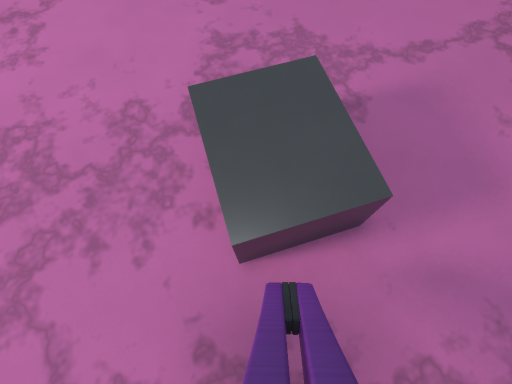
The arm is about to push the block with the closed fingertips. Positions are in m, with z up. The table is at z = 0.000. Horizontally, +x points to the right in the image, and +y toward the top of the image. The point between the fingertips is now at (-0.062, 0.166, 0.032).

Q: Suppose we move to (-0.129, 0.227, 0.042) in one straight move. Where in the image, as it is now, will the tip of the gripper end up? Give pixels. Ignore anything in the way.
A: (125, 136)

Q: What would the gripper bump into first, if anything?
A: The block

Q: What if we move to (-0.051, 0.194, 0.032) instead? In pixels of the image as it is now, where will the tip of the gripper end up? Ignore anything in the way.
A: (312, 217)

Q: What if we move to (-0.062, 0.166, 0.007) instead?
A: (282, 293)

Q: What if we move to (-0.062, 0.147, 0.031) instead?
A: (290, 349)
